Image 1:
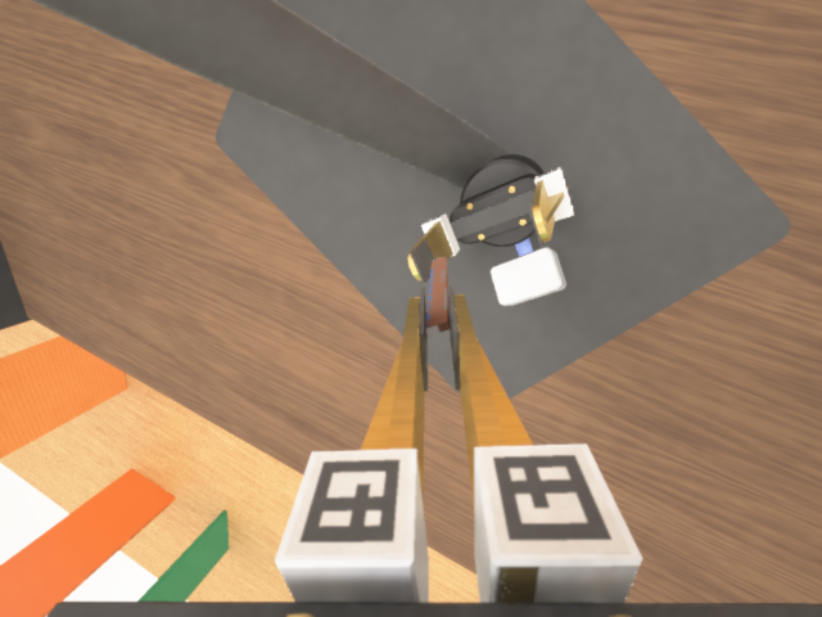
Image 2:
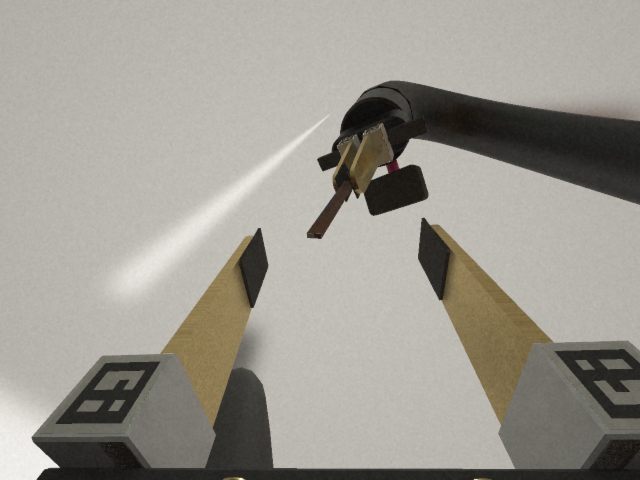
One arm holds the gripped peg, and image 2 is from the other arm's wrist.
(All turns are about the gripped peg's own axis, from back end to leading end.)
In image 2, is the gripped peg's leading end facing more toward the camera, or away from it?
Toward
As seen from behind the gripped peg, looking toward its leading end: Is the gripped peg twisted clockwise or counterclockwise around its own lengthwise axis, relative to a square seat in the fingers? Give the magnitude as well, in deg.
Counterclockwise, 19°
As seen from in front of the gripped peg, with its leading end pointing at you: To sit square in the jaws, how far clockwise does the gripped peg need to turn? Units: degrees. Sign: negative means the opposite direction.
-19
